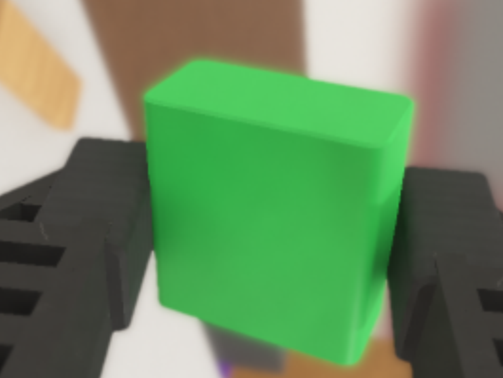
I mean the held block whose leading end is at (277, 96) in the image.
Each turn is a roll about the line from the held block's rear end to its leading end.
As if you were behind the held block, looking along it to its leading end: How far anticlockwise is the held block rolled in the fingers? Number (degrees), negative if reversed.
19
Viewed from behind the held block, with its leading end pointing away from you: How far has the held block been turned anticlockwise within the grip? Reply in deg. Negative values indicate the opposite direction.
19
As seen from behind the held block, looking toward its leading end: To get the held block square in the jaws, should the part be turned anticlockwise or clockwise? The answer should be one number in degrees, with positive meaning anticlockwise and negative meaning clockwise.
-19
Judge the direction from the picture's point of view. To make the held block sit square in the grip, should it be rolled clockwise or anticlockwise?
Anticlockwise
